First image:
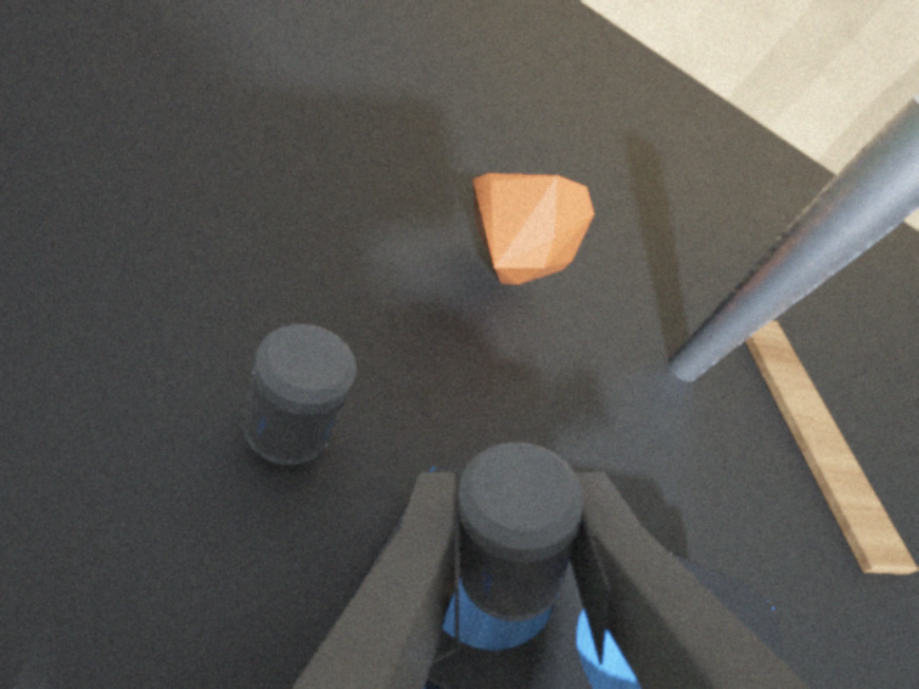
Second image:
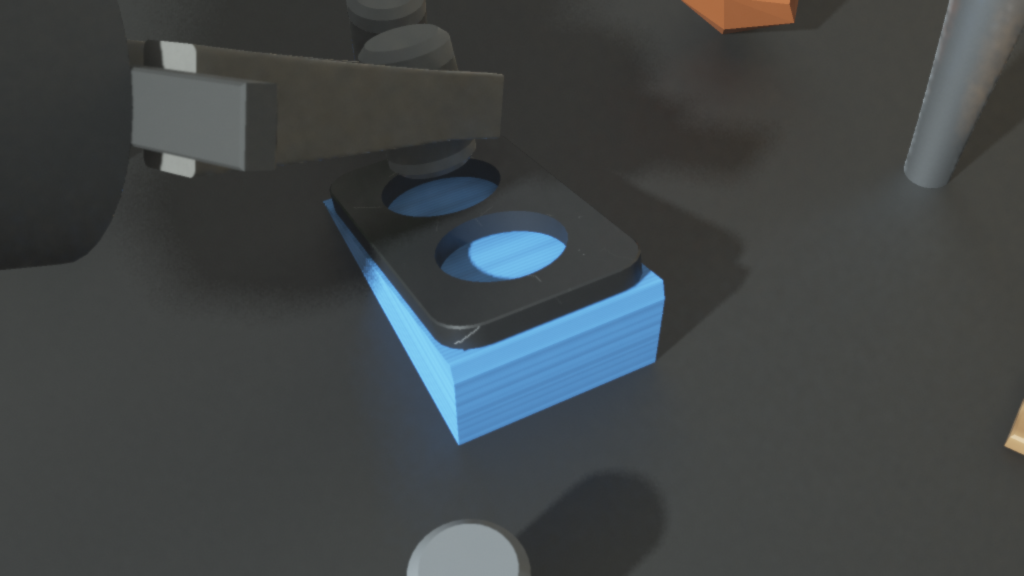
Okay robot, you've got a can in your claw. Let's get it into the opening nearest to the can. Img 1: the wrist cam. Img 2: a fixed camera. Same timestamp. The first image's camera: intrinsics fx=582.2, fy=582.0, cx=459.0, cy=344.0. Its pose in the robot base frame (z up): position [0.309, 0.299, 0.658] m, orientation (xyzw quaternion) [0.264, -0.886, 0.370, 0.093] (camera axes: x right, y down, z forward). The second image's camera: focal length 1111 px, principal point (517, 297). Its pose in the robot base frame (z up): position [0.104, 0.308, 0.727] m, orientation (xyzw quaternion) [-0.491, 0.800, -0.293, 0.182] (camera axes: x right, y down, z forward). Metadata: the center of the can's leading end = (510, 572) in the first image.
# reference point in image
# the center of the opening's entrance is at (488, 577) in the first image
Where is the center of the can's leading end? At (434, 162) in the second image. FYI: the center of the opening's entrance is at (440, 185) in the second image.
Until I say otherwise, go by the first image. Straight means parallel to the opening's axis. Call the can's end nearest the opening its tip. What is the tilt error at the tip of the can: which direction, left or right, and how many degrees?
Right, 4.2°
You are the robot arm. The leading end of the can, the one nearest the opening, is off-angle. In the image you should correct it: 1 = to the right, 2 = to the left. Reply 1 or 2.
2
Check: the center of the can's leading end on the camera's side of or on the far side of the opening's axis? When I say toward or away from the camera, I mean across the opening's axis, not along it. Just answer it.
Camera's side
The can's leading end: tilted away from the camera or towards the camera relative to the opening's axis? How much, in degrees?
Away, 1.5°
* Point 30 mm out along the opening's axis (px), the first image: (508, 495)
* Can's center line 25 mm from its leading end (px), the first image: (519, 501)
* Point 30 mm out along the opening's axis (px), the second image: (416, 66)
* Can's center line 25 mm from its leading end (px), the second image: (407, 58)
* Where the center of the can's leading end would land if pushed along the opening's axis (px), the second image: (441, 194)
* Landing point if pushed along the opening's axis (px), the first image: (504, 592)
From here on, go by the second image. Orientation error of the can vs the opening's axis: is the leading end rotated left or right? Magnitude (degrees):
Right, 3.1°
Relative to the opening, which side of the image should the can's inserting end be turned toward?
Left
